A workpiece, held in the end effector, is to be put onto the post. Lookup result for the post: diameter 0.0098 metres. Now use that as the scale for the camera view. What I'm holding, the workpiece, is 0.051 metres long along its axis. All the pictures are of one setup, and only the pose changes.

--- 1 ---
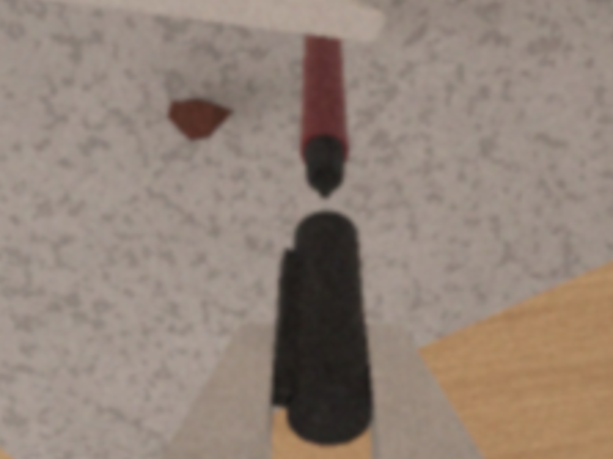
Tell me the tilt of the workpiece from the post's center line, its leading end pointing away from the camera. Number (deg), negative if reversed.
0

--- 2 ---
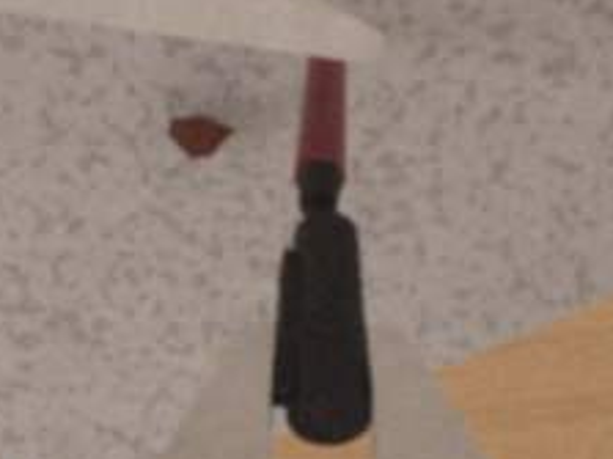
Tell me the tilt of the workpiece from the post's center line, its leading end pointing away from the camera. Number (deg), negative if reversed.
-1
